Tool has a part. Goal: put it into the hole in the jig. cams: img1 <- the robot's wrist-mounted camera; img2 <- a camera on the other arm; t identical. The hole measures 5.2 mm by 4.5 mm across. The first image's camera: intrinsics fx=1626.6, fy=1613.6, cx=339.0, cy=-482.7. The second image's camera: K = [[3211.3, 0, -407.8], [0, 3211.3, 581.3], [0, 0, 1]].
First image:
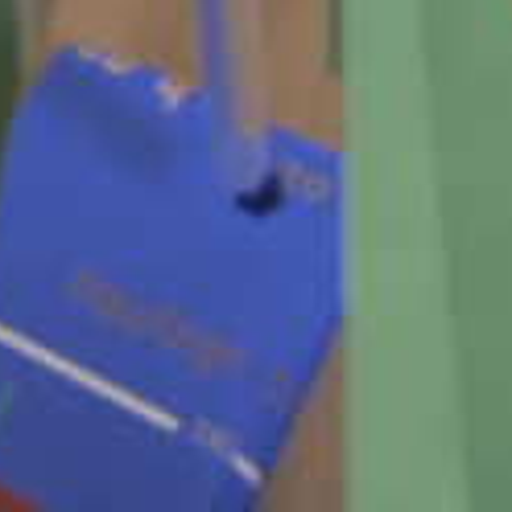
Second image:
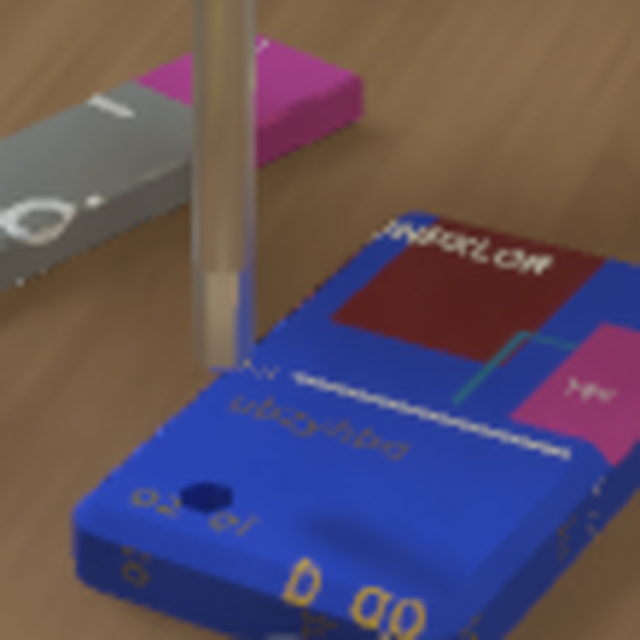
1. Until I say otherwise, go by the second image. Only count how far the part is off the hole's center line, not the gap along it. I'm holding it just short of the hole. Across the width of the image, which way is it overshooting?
To the right.
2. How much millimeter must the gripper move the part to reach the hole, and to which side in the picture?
1.2 mm to the left
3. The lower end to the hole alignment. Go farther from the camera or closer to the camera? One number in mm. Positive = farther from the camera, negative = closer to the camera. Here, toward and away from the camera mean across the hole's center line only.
-3.7
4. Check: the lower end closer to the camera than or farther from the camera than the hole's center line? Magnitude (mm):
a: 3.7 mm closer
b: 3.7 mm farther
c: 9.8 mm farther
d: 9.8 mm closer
b
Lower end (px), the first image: [241, 170]
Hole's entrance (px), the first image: [258, 192]
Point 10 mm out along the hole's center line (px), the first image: [254, 139]
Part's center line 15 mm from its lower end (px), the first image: [232, 82]
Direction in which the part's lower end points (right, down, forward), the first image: [0.01, 0.75, 0.66]
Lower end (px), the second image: [222, 360]
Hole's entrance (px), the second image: [207, 497]
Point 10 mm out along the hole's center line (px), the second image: [207, 400]
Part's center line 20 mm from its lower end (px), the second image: [223, 153]
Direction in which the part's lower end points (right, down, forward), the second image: [0.11, 0.82, 0.57]
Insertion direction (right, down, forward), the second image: [0.11, 0.82, 0.57]
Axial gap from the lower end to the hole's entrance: 11.7 mm
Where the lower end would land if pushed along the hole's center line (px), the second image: [221, 474]
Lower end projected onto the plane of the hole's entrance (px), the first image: [246, 231]
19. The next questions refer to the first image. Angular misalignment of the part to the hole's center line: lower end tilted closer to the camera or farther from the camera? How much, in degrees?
0°
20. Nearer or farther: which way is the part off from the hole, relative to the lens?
Nearer
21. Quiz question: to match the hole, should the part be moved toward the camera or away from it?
Away from it
